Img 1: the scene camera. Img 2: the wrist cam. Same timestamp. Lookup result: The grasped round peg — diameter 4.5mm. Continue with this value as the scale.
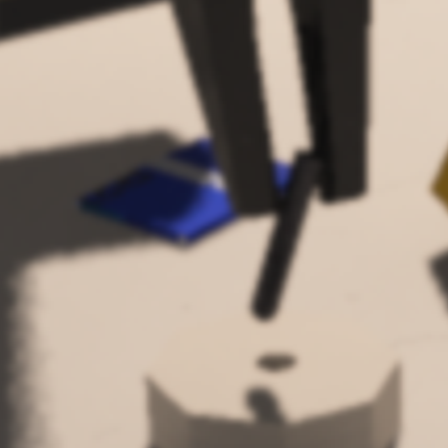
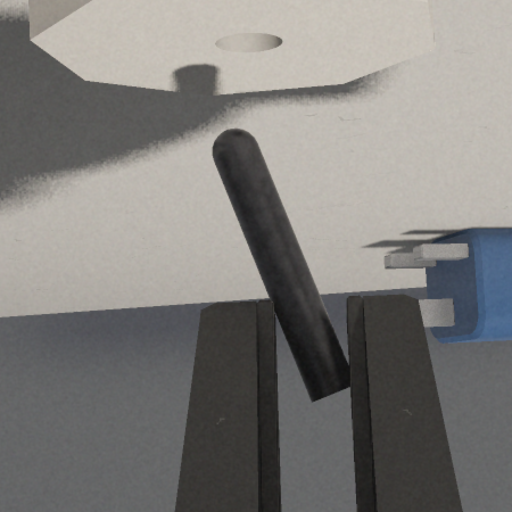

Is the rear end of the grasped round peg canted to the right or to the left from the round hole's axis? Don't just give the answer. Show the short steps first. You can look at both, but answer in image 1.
Tip at (260, 320)
20 mm back along its center line: (297, 195)
If it were straight, that would be at (254, 196)
The difference has a component of 42.5 px to the right
At about 6.85 px/mm, that's 42.5 / 6.85 = 6.2 mm
Its rear end leans asin(6.2 / 20) = 18° that way, so its tip points to the left
Answer: right
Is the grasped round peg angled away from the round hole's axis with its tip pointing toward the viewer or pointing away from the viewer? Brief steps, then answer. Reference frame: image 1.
If it were straight, the grasped round peg would be seen about 64° from end-on
It's seen about 71° from end-on
Its rear end leans 71 - 64 = 7° away from the viewer, so its tip points toward the viewer
Answer: toward
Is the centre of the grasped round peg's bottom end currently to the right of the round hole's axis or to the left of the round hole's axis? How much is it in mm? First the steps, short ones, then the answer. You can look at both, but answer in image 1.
Tip at (260, 320), round hole at (276, 362)
Gap along the axis ≈ 8.0 mm
Pushed straight in, it lands at (262, 368)
Its miss has a component of 13.7 px to the left
Scale that way ≈ 6.67 px/mm
Offset = 13.7 / 6.67 = 2.1 mm
Answer: 2.1 mm left
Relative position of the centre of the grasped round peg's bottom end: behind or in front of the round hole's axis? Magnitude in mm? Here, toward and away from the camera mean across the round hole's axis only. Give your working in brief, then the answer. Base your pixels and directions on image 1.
Image 1: tip at (260, 320), round hole at (276, 362)
Image 2: tip at (227, 130), round hole at (249, 42)
Let g be the gap along the axis, d the offset away from image 1's camera, and s the offset to the right in image 1
s ≈ -2.1 mm
In image 1 it looks 6.2 mm out along the axis: 0.89 g + 0.45 d = 6.2
In image 2 it looks 8.0 mm out along the axis: 0.96 g - 0.27 d + 0.07 s = 8.0
Solving: g = 7.9 mm, d = -1.9 mm
Answer: 1.9 mm in front
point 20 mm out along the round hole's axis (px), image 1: (270, 240)
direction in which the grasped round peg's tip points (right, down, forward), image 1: [-0.29, 0.84, 0.46]
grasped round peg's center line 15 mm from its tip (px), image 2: (287, 278)
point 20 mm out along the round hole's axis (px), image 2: (260, 255)
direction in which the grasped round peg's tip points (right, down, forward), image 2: [-0.38, -0.92, 0.07]
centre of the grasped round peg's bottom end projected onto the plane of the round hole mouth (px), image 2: (223, 47)
